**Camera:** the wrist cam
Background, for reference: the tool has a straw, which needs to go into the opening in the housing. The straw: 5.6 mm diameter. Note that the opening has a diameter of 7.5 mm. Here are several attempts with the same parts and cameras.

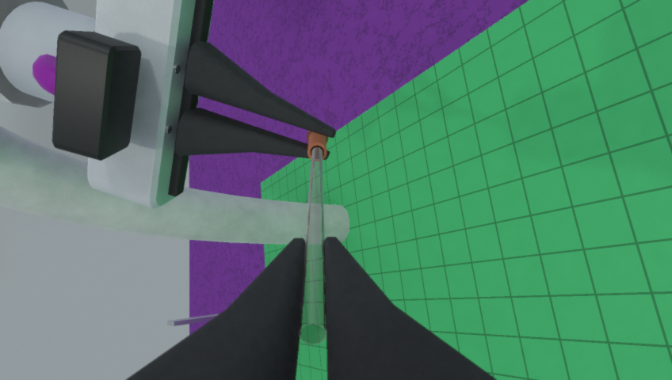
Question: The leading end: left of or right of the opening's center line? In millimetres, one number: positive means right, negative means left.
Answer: 0
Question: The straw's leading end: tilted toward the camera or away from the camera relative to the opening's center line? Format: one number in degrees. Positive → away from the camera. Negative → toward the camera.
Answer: 0
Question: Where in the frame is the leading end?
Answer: (317, 152)
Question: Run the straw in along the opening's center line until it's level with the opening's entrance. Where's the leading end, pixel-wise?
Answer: (317, 152)
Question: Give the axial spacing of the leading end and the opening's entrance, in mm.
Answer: 0

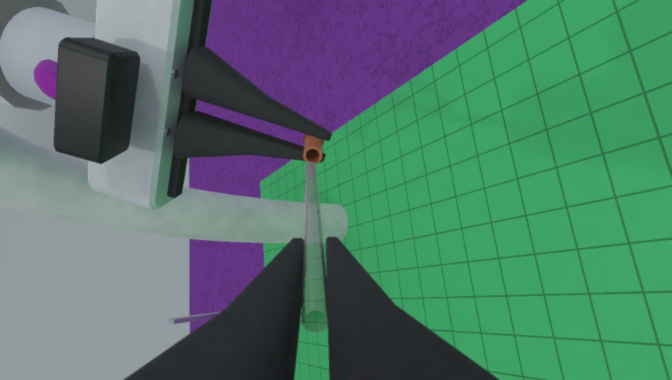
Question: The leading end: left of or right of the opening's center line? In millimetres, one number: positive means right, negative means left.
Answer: -1
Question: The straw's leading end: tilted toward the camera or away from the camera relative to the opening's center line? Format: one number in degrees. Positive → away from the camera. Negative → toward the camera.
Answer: 5
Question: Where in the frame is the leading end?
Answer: (311, 166)
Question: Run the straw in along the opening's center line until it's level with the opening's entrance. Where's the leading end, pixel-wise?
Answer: (311, 164)
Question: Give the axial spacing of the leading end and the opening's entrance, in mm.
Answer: 4

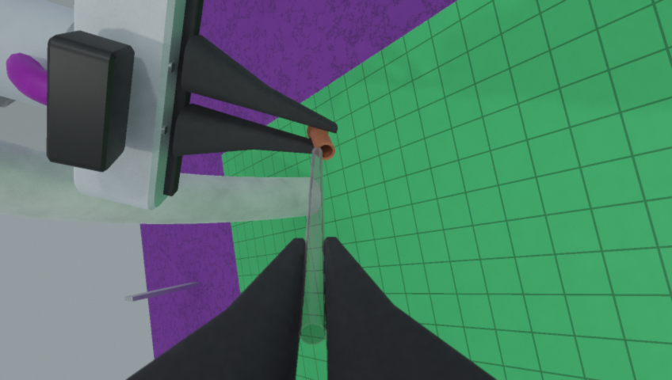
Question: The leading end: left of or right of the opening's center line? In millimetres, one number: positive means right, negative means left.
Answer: -4
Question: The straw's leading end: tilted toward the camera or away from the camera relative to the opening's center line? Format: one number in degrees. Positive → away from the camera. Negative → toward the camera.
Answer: 8
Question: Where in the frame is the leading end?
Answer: (317, 152)
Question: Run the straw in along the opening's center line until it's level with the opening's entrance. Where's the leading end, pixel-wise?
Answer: (316, 151)
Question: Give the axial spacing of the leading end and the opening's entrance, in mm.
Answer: 2
